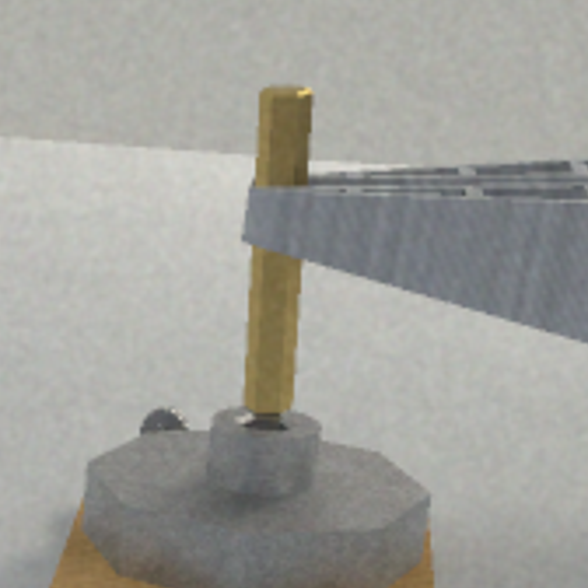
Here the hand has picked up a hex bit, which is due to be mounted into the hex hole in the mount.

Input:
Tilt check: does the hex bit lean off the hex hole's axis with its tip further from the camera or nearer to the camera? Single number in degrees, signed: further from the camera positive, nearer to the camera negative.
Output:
2
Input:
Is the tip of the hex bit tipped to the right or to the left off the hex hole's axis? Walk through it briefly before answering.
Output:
Tip at [267, 408]
30 mm back along its center line: [279, 218]
If it were straight, that would be at [289, 217]
The difference has a component of 10.2 px to the left
At about 6.62 px/mm, that's 10.2 / 6.62 = 1.5 mm
Its tail end leans asin(1.5 / 30) = 3° that way, so its tip points to the right
=> right
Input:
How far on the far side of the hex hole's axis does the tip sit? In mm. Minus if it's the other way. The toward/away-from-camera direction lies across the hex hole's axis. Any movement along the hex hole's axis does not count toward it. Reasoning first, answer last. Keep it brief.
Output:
Tip at [267, 408], hex hole at [266, 422]
Gap along the axis ≈ 2.2 mm
Pushed straight in, it lands at [266, 422]
Its miss has a component of 0.1 px nearer to the camera
Scale that way ≈ 1.8 px/mm
Offset = 0.1 / 1.8 = 0.1 mm
=> -0.1
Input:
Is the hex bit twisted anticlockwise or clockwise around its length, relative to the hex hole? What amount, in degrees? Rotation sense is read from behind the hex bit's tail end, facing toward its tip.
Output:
Hard to tell from this view: probably between 28° clockwise and 6° anticlockwise. A closer look or another angle would help.
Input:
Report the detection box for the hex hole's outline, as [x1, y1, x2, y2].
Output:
[241, 414, 291, 429]
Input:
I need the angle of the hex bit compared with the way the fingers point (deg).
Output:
95
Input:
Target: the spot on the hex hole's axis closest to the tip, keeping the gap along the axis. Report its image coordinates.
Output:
[267, 408]
